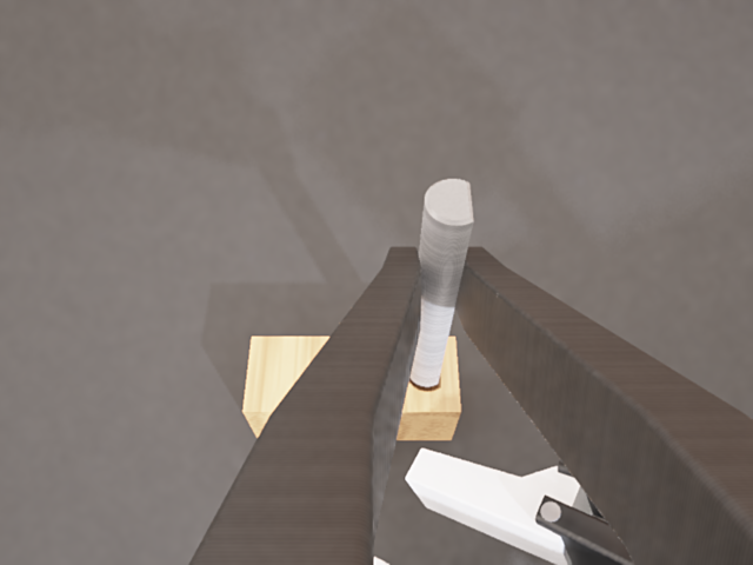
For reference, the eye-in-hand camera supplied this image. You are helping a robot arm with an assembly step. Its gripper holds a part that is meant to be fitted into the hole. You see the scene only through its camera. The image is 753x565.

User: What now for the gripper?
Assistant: It's lined up and straight, so push it straight in.
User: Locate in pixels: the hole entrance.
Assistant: [426, 371]
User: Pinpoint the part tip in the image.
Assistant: [426, 369]
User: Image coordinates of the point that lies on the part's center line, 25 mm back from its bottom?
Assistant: [432, 332]
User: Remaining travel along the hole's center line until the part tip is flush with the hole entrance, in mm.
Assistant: 1 mm
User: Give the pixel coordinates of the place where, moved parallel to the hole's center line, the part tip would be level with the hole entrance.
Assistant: [425, 371]
